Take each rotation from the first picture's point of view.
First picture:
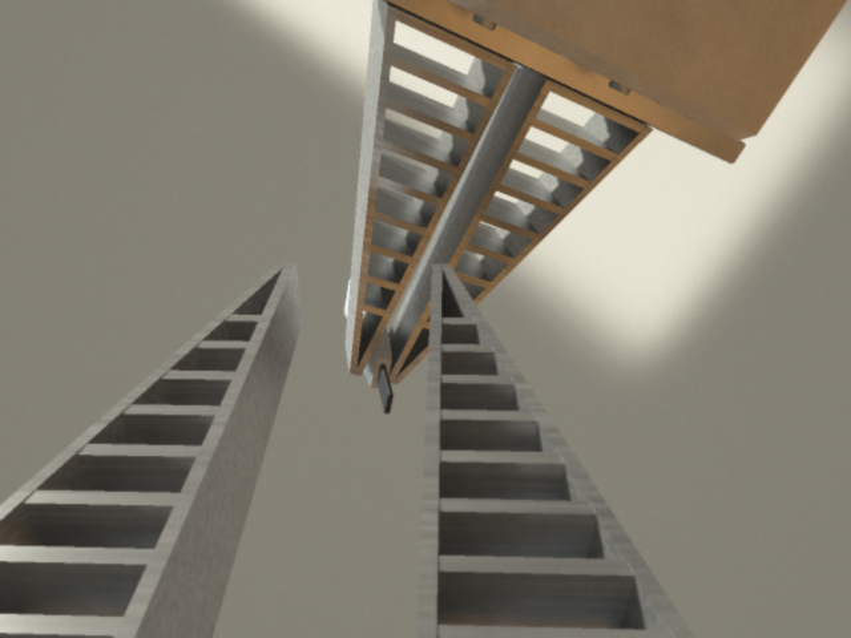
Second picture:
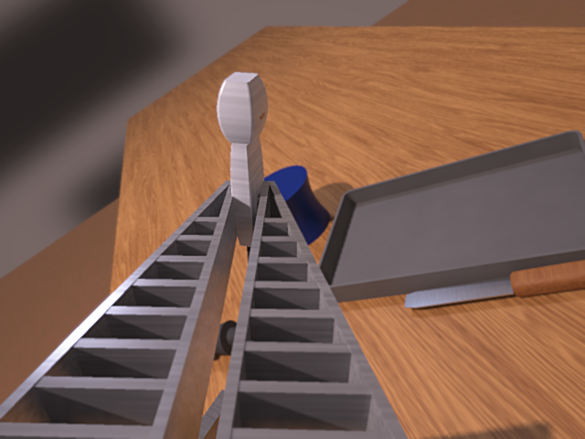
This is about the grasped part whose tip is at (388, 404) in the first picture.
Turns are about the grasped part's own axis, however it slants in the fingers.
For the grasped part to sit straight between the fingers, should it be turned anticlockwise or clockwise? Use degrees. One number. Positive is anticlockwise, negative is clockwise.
-12.9
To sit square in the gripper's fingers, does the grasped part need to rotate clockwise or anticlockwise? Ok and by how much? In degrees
12.9° clockwise
